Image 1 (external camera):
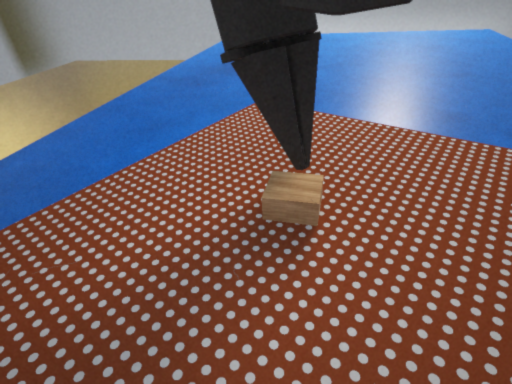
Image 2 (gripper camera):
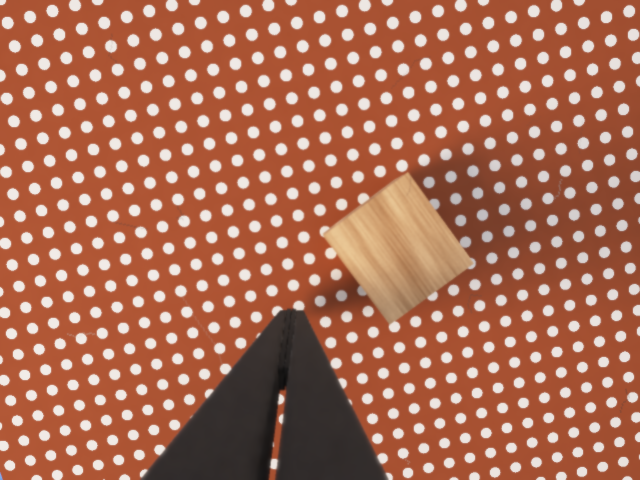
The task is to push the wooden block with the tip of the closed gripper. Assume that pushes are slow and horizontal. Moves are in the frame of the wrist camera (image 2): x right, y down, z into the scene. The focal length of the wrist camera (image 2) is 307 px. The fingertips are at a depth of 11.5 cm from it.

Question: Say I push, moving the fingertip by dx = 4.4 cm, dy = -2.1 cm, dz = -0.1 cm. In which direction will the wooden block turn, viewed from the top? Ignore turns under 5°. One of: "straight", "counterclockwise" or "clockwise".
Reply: counterclockwise

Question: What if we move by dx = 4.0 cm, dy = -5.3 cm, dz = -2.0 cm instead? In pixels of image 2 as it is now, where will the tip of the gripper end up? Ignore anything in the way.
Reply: (416, 164)

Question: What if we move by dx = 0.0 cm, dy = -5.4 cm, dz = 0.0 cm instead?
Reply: (292, 172)
